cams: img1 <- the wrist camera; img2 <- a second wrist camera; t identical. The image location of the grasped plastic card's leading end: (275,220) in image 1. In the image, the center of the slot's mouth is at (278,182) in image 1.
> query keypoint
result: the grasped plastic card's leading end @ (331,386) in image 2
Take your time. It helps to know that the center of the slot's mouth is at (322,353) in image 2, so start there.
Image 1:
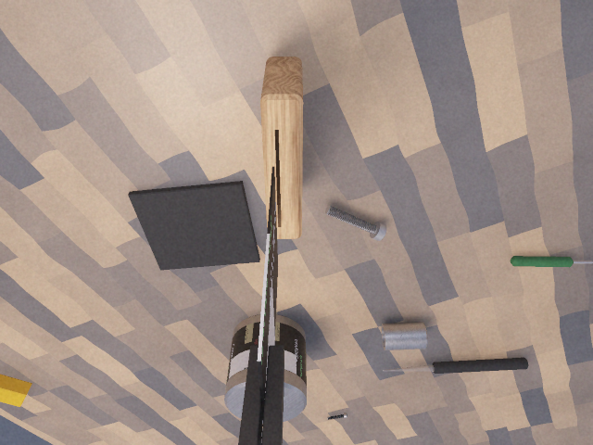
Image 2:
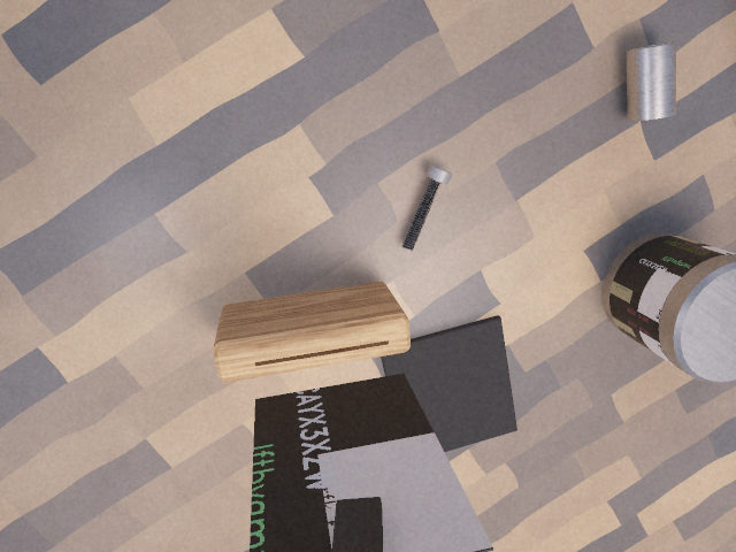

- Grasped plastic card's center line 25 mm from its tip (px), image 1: (273,262)
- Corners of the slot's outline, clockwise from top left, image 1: (274,130), (278,130), (281,226), (277,226)
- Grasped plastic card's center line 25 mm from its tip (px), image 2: (339,423)
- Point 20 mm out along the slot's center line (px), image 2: (328,375)
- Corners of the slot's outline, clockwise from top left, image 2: (256,362), (386,340), (387,344), (257,366)
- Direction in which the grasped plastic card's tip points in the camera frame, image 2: [-0.17, -0.29, 0.94]
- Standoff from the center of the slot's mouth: 28.2 mm
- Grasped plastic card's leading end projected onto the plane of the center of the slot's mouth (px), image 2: (323,353)
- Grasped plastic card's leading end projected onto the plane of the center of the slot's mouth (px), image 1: (277,182)

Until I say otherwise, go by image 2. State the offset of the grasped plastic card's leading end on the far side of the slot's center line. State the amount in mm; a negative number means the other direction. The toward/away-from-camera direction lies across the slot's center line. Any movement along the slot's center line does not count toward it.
0.3

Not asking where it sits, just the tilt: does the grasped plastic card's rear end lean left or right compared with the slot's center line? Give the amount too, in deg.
0.0°

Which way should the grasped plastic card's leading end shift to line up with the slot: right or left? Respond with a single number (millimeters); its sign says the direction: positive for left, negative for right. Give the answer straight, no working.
0.2

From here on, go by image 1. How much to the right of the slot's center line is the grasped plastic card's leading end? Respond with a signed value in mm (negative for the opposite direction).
-0.3
